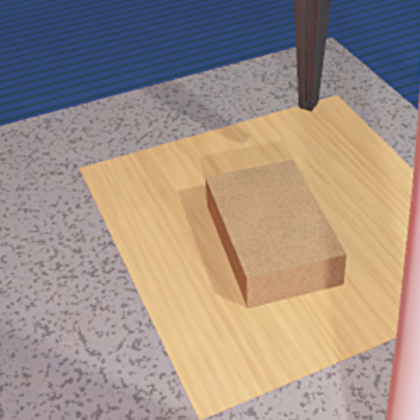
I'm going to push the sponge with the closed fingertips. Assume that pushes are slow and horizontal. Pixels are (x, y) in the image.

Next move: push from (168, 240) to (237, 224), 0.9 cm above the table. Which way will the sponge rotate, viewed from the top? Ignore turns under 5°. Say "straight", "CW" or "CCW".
CW
